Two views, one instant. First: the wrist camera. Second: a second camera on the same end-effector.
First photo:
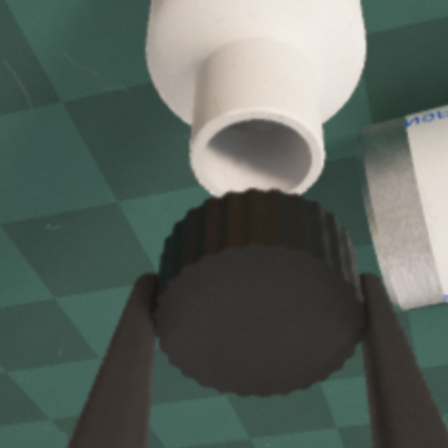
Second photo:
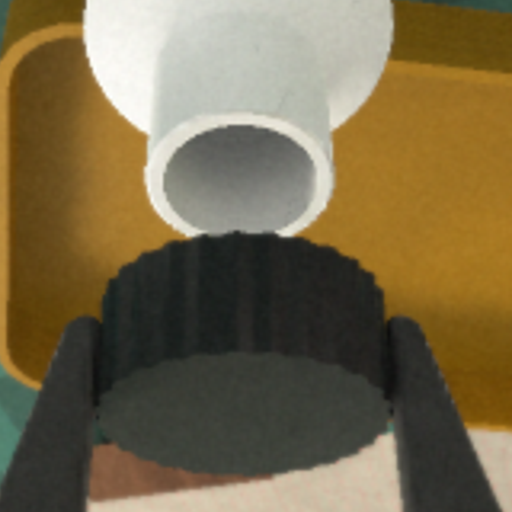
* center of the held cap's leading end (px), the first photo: (257,268)
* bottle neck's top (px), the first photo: (257,161)
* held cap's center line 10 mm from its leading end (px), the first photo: (259,316)
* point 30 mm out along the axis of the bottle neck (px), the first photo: (259,315)
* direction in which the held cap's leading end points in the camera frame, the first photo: [-0.01, -0.65, 0.76]
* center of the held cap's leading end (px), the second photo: (243,309)
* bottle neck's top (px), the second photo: (240,184)
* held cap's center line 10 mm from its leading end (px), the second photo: (243,400)
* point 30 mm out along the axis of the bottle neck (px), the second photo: (243,400)
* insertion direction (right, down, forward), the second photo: [0.00, -0.76, 0.65]
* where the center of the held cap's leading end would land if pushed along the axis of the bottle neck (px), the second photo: (241,171)
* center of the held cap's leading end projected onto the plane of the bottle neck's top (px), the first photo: (256,170)

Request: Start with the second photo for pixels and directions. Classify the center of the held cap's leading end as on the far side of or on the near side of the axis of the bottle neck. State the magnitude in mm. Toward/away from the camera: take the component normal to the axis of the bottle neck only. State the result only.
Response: near side, 2.0 mm

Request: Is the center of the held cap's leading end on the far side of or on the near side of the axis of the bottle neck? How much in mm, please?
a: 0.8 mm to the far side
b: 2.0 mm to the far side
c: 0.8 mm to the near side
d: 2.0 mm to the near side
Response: d

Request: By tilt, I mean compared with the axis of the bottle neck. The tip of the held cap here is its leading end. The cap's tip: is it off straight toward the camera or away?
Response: Toward, by 11°.
